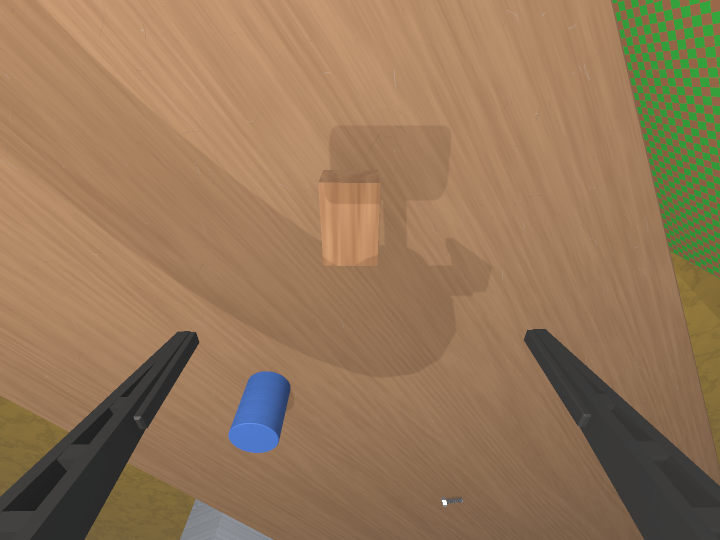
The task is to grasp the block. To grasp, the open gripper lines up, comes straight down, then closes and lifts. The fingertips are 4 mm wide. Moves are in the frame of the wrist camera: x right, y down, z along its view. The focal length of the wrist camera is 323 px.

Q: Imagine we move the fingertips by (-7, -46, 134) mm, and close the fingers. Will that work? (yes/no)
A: yes

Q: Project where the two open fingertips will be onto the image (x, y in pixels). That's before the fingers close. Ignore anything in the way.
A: (282, 232) and (418, 231)

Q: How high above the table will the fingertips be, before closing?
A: 14 mm

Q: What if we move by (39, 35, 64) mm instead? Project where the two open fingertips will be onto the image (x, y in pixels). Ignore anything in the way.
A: (341, 381) and (536, 379)

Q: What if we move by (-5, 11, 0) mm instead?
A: (180, 373) and (506, 371)

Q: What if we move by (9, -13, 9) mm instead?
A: (240, 290) and (538, 288)

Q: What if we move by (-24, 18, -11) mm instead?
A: (86, 414) and (454, 412)

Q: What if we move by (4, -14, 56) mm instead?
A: (267, 281) and (472, 279)

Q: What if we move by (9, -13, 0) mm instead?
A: (227, 292) and (554, 289)
